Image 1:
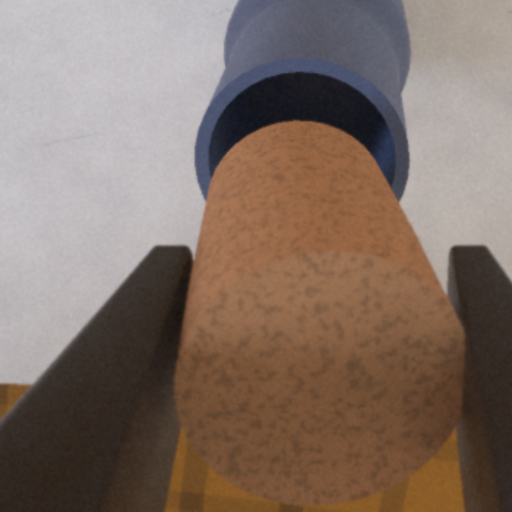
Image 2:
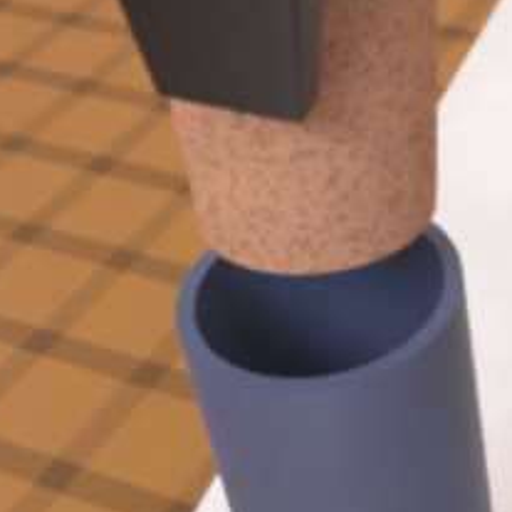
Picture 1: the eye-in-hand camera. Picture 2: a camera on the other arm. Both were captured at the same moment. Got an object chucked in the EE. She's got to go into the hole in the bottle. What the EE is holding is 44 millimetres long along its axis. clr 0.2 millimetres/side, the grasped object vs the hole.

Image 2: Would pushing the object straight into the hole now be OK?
No. Tilt the object's back end 4 deg to the left and 6 deg nearer to the camera, pivoting on its tip. Move the object 2 mm to the left and 1 mm further from the camera. Then slide it straight in.
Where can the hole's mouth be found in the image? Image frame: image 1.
[302, 162]
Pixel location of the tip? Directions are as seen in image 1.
[297, 205]
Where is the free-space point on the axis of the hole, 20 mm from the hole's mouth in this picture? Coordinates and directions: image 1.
[294, 216]
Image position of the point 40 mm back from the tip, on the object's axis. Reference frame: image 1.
[321, 362]
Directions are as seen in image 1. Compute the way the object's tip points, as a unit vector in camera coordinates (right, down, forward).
[-0.12, -0.35, 0.93]
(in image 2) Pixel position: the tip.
[319, 206]
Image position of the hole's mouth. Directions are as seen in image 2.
[320, 287]
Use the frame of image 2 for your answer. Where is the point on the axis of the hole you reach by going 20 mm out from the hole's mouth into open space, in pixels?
[291, 146]
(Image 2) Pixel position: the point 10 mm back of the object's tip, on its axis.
[310, 125]
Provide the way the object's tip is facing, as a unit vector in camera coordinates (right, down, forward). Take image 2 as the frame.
[0.02, 0.88, 0.48]
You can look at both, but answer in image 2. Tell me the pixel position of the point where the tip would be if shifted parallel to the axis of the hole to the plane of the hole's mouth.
[335, 289]
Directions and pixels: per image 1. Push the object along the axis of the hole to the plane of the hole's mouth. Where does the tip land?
[302, 173]
